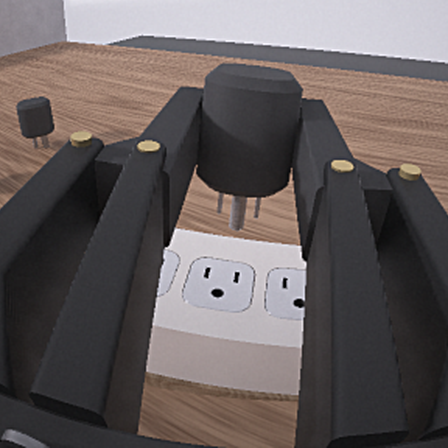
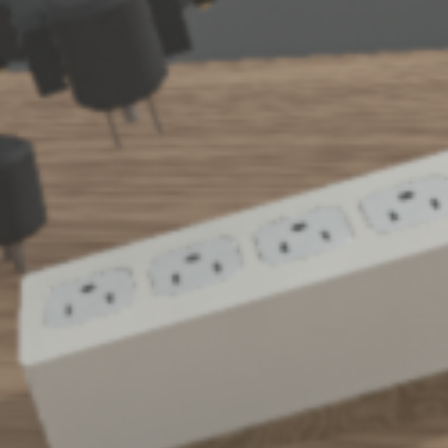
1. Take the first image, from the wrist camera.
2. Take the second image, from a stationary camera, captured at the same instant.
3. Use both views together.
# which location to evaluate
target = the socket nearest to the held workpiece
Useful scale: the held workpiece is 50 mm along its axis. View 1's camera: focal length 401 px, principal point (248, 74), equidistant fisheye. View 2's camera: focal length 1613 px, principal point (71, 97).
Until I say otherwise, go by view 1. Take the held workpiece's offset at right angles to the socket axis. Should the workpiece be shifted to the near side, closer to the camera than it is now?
No
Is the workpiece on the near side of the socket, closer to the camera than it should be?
Yes
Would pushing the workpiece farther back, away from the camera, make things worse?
No
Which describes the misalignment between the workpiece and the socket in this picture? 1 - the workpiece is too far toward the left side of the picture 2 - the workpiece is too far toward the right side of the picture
2
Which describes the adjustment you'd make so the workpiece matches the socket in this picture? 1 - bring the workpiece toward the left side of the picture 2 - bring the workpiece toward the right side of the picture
1
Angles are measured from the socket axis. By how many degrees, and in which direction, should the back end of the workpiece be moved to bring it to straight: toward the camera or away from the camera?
8°, toward the camera
